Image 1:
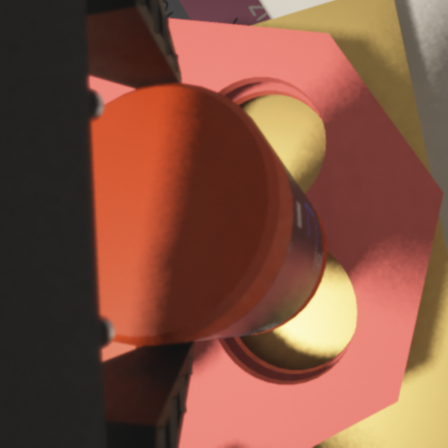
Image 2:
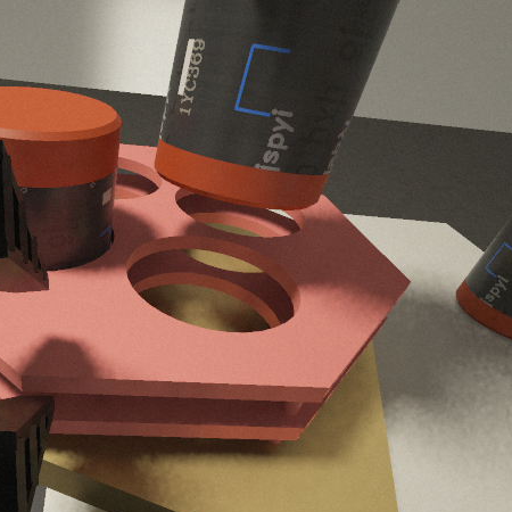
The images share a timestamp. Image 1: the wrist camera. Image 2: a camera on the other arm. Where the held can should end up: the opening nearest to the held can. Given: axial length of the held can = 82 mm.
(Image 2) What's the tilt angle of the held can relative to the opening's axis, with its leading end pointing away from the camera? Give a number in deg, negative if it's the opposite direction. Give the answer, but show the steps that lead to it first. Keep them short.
If it were straight, the held can would be seen about 71° from end-on
It's seen about 80° from end-on
Its back end leans 80 - 71 = 9° away from the camera, so its leading end points towards the camera
Answer: -9
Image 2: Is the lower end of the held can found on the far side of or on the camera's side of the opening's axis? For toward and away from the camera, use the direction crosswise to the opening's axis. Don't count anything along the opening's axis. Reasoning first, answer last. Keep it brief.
Image 2: leading end at (232, 185), opening at (212, 276)
Image 1: leading end at (248, 252), opening at (280, 308)
Let g be the gap along the axis, d the offset away from image 2's camera, and s the offset to the right in image 2
s ≈ -1.9 mm
In image 2 it looks 36.2 mm out along the axis: 0.87 g + 0.5 d = 36.2
In image 1 it looks -25.5 mm across the axis (down is positive): -0.95 d + 0.32 s = -25.5
Solving: g = 26.6 mm, d = 26.2 mm
Answer: Far side
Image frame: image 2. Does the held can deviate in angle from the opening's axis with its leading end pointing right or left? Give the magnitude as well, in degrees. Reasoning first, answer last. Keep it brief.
Leading end at (232, 185)
50 mm back along its center line: (278, 30)
If it were straight, that would be at (275, 29)
The difference has a component of 2.3 px right
At about 3.16 px/mm, that's 2.3 / 3.16 = 0.7 mm
Its back end leans asin(0.7 / 50) = 1° that way, so its leading end points left
Answer: 1 degree left
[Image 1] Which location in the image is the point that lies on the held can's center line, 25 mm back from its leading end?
(227, 242)
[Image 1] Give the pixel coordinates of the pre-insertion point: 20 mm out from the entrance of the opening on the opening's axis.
(270, 314)
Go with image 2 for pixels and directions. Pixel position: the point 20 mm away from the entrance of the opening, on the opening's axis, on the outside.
(225, 229)
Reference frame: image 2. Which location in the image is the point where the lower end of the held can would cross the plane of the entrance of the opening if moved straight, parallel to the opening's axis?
(215, 246)
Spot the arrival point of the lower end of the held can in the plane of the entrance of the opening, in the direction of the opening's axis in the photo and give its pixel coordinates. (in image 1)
(264, 252)
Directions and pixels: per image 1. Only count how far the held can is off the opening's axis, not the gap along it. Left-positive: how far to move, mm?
-7.4 mm
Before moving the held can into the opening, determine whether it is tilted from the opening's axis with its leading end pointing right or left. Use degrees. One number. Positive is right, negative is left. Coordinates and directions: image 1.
1
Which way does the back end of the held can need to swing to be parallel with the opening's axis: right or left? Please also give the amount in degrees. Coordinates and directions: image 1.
1 degree right
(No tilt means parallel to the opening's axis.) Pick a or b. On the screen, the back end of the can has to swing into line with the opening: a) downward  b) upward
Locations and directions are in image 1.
a
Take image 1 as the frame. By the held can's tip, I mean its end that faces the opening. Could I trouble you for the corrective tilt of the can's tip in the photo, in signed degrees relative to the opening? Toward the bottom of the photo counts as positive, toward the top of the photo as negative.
-8°
